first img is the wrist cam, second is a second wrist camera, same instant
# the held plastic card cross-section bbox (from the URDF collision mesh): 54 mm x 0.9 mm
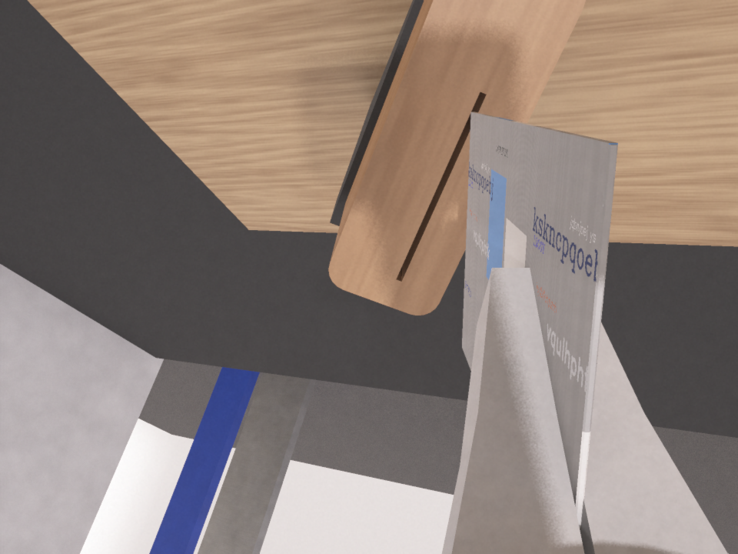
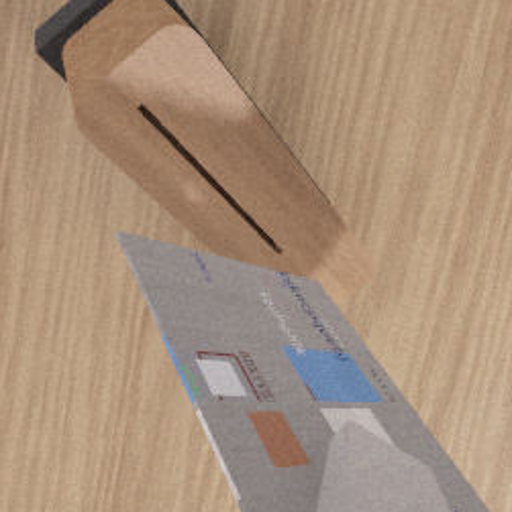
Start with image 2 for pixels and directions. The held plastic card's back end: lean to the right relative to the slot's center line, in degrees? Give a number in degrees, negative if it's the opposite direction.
3
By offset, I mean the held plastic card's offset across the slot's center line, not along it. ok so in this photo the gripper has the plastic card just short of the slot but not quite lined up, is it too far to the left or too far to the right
too far to the left
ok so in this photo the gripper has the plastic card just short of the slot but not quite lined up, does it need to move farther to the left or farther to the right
farther to the right
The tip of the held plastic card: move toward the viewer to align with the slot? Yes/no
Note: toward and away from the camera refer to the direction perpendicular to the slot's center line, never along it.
Yes
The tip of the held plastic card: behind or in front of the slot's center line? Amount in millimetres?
Behind, 2.5 mm
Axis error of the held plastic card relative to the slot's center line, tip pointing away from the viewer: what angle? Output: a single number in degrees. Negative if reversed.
-11
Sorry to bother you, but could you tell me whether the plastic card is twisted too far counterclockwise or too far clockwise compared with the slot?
Counterclockwise
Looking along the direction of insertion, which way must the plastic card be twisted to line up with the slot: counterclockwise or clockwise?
clockwise
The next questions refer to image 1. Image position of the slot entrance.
(438, 193)
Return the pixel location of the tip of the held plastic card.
(468, 234)
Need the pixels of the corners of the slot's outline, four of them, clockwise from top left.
(478, 94), (485, 97), (402, 279), (396, 277)
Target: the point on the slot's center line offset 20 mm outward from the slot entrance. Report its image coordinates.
(441, 220)
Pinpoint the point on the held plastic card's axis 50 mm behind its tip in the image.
(515, 301)
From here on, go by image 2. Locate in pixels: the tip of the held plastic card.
(233, 260)
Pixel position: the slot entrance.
(220, 189)
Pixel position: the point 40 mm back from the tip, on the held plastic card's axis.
(321, 401)
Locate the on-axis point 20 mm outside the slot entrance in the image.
(243, 228)
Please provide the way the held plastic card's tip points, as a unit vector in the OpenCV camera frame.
[-0.50, -0.65, 0.57]
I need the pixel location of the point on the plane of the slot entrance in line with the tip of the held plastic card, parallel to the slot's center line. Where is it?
(205, 207)
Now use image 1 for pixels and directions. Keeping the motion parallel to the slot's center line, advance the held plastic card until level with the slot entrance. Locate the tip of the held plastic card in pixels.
(460, 197)
